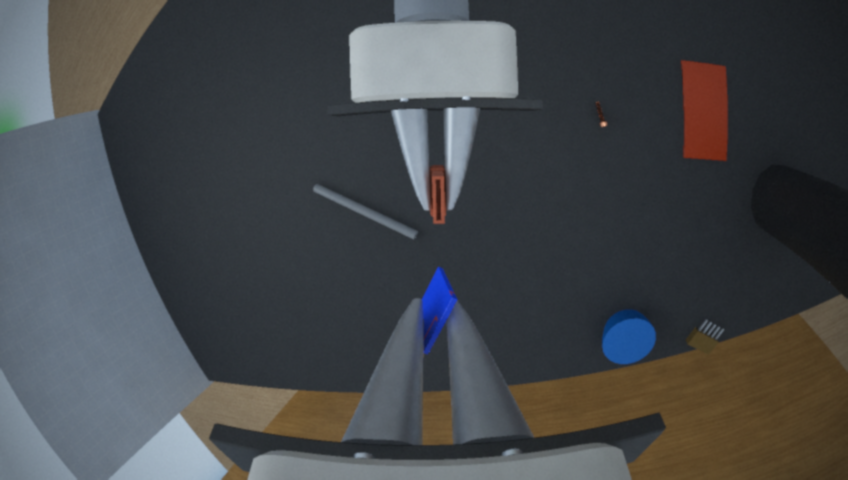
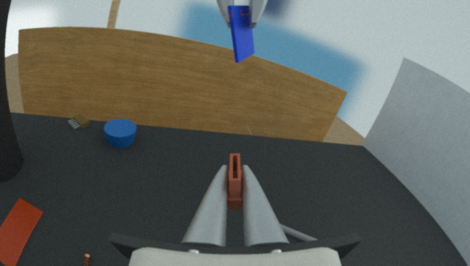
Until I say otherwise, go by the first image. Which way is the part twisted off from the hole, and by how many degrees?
Clockwise, 28°

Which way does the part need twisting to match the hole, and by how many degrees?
Counterclockwise, 28°

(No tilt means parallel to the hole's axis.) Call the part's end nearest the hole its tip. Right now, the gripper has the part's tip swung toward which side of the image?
Left

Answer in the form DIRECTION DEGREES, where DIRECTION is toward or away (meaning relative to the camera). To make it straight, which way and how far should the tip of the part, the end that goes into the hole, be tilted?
toward 9

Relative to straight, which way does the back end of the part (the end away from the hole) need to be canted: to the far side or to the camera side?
Far side

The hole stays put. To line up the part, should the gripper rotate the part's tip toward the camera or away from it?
Rotate the tip 9° toward the camera.

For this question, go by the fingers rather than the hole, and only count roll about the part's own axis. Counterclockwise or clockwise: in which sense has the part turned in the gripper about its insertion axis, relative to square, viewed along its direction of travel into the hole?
Clockwise

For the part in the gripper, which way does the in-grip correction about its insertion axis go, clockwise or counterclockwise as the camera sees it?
counterclockwise

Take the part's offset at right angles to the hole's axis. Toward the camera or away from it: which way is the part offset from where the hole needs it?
Away

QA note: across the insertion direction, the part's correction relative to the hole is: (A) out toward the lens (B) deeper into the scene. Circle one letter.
A

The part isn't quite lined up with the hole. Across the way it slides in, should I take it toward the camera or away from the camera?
toward

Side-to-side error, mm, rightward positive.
-7 mm
